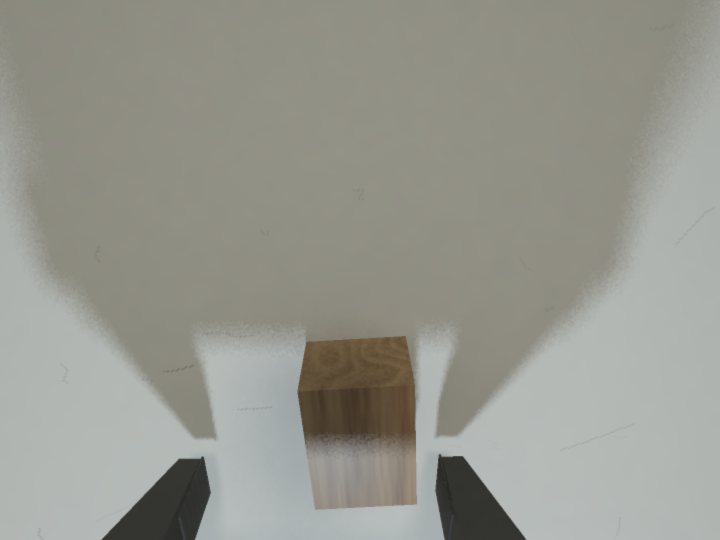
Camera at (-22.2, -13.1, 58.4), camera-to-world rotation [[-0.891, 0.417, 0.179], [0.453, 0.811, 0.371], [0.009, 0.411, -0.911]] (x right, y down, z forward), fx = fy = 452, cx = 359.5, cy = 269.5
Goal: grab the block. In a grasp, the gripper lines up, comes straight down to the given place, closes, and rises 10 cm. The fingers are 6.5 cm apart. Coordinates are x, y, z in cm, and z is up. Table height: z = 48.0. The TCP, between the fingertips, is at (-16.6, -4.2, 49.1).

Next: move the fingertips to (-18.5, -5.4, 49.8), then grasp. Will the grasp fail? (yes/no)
no

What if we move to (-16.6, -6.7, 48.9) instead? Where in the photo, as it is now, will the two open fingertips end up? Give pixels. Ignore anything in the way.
(154, 406) and (398, 404)

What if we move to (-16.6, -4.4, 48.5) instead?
(209, 452) and (430, 450)
